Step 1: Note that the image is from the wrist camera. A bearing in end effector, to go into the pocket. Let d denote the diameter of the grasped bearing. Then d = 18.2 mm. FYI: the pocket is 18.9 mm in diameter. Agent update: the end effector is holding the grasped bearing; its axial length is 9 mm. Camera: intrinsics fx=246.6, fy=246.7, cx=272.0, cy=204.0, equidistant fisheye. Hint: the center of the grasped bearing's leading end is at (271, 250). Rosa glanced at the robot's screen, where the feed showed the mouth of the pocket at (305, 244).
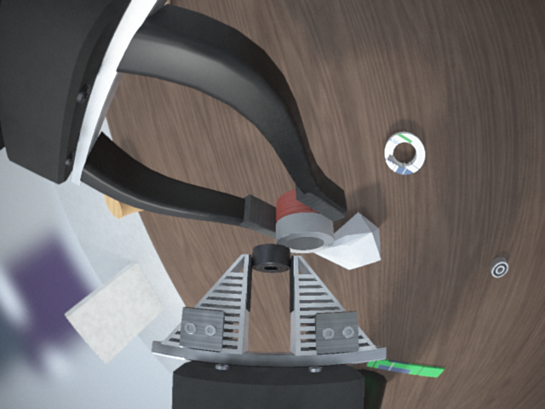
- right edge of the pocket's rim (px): (324, 243)
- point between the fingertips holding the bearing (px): (271, 258)
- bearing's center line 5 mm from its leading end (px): (271, 260)
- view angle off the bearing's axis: 71°
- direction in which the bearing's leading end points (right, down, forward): [0.02, -0.87, 0.50]

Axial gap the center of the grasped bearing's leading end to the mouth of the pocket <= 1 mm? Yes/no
no
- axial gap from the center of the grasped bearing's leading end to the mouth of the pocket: 4.2 mm
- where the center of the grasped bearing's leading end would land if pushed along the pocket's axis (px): (271, 242)
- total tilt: 0°
